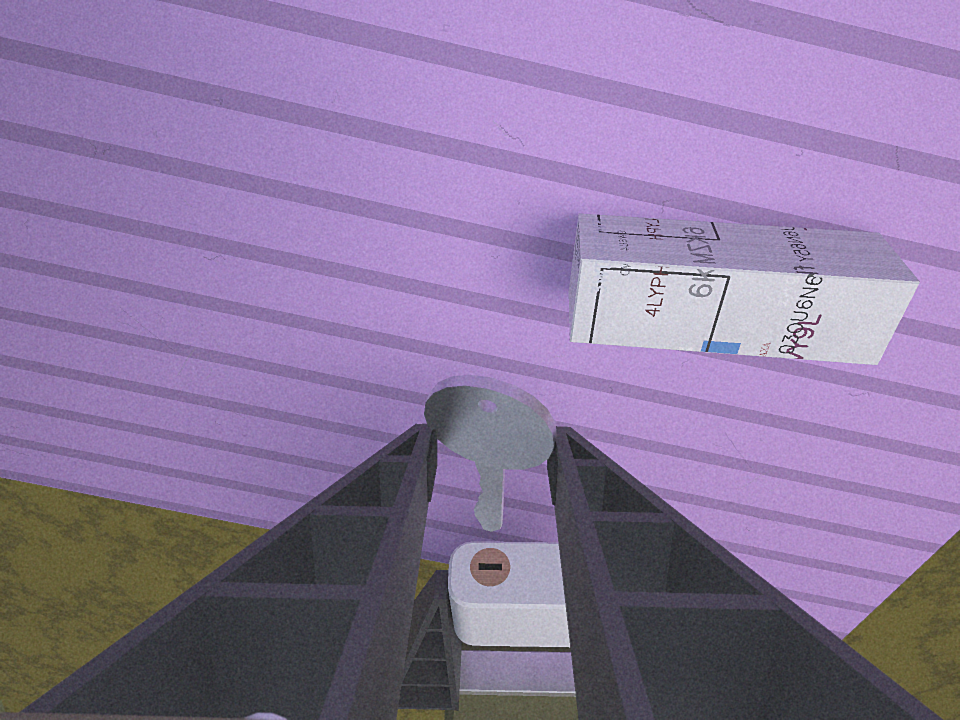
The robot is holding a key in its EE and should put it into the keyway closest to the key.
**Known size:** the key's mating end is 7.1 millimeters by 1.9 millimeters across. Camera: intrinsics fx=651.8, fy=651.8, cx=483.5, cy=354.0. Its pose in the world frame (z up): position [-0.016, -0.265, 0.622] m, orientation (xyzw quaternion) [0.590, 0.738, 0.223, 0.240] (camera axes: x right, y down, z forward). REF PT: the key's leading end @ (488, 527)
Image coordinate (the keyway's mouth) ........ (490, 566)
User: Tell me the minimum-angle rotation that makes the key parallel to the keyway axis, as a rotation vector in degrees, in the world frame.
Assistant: [1, -2, 2]
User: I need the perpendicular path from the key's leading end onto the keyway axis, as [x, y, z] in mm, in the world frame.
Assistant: [-1.4, -1.4, -9.7]
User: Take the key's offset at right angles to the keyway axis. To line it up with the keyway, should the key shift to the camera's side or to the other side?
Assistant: the other side
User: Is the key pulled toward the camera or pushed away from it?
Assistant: pulled
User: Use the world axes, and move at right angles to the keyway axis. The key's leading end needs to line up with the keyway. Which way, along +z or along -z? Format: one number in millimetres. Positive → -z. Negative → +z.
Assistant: +9.7
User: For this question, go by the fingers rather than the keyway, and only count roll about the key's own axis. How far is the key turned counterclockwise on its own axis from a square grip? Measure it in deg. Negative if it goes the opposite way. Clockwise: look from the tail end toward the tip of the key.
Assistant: -15
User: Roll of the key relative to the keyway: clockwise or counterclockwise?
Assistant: Clockwise
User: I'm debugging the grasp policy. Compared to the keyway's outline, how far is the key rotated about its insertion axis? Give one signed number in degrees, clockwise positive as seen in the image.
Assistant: 15°
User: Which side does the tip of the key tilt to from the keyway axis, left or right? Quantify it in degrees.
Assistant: Left, 1 degree
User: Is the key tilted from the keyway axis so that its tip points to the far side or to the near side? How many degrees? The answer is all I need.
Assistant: Far side, 2 degrees
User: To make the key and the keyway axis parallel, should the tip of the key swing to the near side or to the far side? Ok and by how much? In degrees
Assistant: Near side, 2 degrees
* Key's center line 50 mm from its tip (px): (489, 416)
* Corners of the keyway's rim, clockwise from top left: (478, 563), (501, 563), (501, 570), (478, 570)
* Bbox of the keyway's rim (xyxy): [478, 563, 501, 570]
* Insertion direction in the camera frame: [0.02, 0.68, 0.74]
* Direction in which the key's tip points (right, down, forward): [0.00, 0.65, 0.76]
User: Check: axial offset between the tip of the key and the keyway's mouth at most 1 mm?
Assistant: No
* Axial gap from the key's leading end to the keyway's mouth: 45.3 mm
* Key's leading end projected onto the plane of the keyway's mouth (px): (491, 597)
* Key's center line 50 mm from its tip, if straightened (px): (483, 410)
